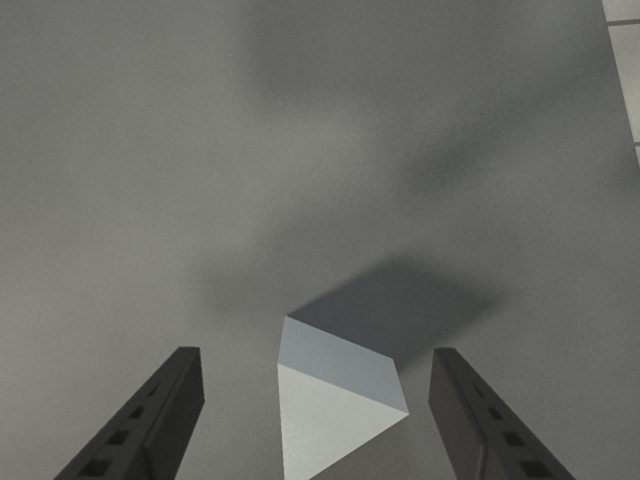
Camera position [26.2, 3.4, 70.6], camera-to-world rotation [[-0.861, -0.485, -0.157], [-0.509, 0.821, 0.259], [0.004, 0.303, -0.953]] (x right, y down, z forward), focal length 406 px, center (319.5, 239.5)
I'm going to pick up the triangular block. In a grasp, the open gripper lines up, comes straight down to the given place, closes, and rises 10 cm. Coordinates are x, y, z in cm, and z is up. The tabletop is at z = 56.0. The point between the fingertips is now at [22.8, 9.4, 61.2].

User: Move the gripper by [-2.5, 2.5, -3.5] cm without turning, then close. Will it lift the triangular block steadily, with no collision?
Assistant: Yes.

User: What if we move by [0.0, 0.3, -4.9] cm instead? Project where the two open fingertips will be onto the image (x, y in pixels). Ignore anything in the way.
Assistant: [233, 302] and [392, 302]

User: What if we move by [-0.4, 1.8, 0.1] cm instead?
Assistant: [185, 429] and [404, 430]

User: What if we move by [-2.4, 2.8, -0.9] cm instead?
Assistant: [240, 453] and [433, 453]

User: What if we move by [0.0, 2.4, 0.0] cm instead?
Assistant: [166, 435] and [382, 436]
